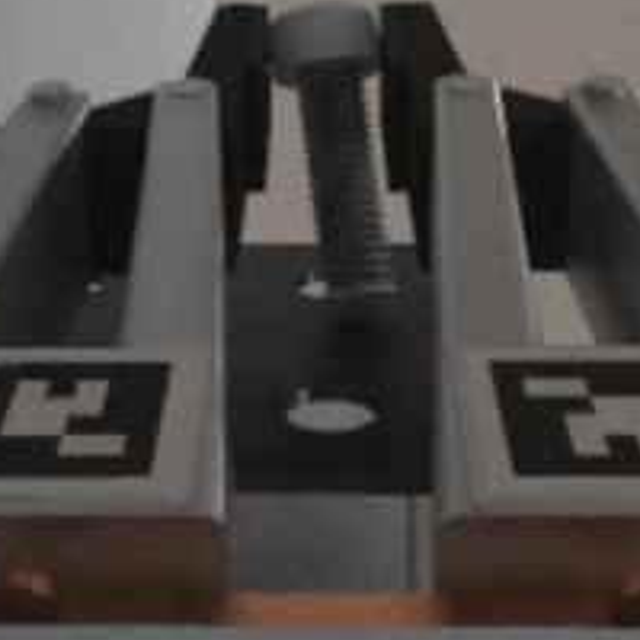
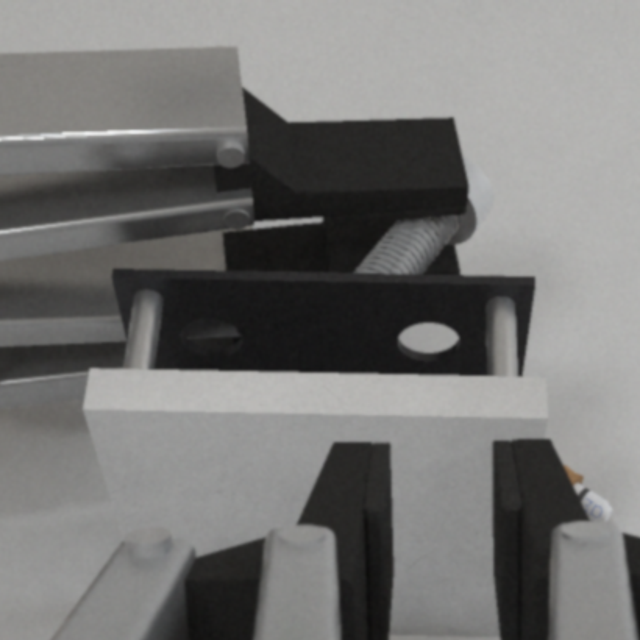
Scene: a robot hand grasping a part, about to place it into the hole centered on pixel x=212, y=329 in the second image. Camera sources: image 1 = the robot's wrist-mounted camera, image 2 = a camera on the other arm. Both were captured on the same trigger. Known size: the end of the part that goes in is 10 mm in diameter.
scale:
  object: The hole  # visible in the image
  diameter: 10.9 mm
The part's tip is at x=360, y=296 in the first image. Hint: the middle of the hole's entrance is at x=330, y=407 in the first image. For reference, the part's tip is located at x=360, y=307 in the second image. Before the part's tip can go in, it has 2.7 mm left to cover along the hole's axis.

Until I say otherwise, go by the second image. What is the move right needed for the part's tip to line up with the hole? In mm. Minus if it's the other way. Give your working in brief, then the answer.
Leading end at x=360, y=307, hole at x=212, y=329
Gap along the axis ≈ 2.7 mm
Pushed straight in, it lands at x=360, y=319
Its miss has a component of 146.4 px right
Scale that way ≈ 5.69 px/mm
Offset = 146.4 / 5.69 = 25.7 mm
=> -25.7
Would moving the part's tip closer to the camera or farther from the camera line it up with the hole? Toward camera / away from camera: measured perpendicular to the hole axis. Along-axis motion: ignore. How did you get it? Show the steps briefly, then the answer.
The second image: leading end at x=360, y=307, hole at x=212, y=329
The first image: leading end at x=360, y=296, hole at x=330, y=407
Let g be the gap along the axis, d the offset away from the second image's camera, and s the offset to the right in the second image
s ≈ 25.7 mm
In the second image it looks 7.0 mm out along the axis: 0.79 g - 0.61 d + 0.04 s = 7.0
In the first image it looks 4.1 mm across the axis (right is positive): -1.0 d - 0.09 s = 4.1
Solving: g = 2.6 mm, d = -6.4 mm
=> Farther
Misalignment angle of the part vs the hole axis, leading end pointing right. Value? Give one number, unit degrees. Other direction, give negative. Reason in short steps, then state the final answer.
Leading end at x=360, y=307
20 mm back along its center line: x=413, y=243
If it were straight, that would be at x=363, y=222
The difference has a component of 50.7 px right
At about 5.42 px/mm, that's 50.7 / 5.42 = 9.4 mm
Its tail end leans asin(9.4 / 20) = 28° that way, so its leading end points left
=> -28
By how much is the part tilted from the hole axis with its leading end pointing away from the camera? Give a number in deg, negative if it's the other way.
-5
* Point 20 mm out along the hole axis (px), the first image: x=328, y=235
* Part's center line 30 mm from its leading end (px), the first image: x=328, y=79
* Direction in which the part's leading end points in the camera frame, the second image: [-0.47, 0.66, -0.58]
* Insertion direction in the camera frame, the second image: [-0.02, 0.84, -0.54]
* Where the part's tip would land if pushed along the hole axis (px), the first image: x=360, y=316
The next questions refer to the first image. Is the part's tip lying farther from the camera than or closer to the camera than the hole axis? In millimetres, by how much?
Farther, 26.2 mm
